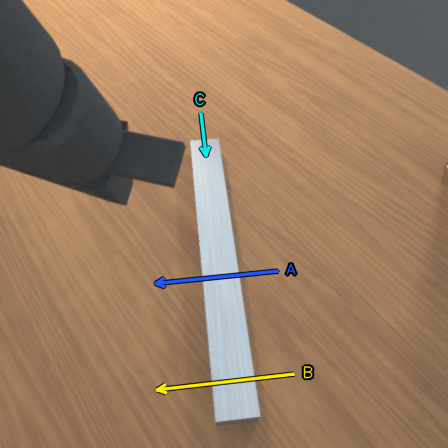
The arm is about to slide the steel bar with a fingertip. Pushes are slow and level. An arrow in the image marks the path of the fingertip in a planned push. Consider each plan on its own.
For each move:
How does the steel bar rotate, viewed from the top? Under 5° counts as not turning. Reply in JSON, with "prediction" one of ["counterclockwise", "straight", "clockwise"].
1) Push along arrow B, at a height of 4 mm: {"prediction": "clockwise"}
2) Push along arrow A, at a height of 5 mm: {"prediction": "clockwise"}
